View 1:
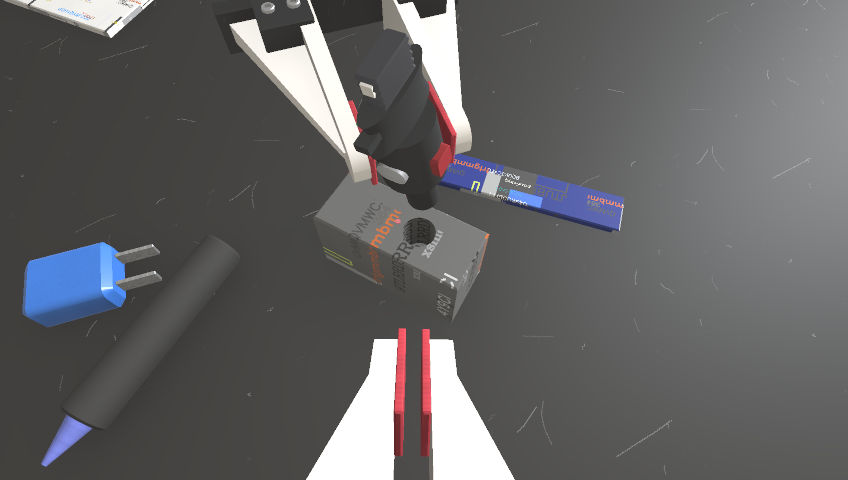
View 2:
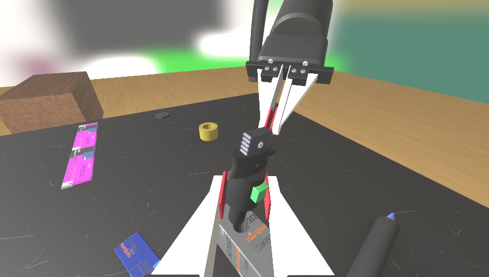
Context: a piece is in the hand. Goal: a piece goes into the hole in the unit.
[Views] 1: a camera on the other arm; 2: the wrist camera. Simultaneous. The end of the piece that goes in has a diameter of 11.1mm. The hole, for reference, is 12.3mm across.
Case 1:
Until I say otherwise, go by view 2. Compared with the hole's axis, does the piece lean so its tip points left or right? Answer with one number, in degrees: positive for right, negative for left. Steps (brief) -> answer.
Tip at (236, 217)
50 mm back along its center line: (252, 156)
If it were straight, that would be at (235, 156)
The difference has a component of 17.2 px right
At about 1.94 px/mm, that's 17.2 / 1.94 = 8.9 mm
Its tail end leans asin(8.9 / 50) = 10° that way, so its tip points left
So: -10
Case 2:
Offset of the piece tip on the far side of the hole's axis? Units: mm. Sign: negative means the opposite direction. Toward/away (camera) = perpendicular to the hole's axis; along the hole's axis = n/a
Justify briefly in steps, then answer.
View 2: tip at (236, 217), hole at (241, 224)
View 1: tip at (423, 196), hole at (419, 231)
Let g be the gap along the axis, d the offset away from view 2's camera, and s the offset to the right in view 2
s ≈ -3.4 mm
In view 2 it looks 4.5 mm out along the axis: 0.55 g + 0.84 d + 0.02 s = 4.5
In view 1 it looks 12.1 mm out along the axis: 0.5 g - 0.8 d - 0.34 s = 12.1
Solving: g = 14.9 mm, d = -4.3 mm
So: -4.3
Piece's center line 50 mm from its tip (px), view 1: (394, 98)
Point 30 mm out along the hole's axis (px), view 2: (241, 196)
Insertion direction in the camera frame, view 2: [-0.02, 0.85, 0.52]
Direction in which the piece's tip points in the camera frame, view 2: [-0.20, 0.84, 0.50]
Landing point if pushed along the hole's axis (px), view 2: (236, 230)
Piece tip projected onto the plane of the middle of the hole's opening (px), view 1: (423, 219)
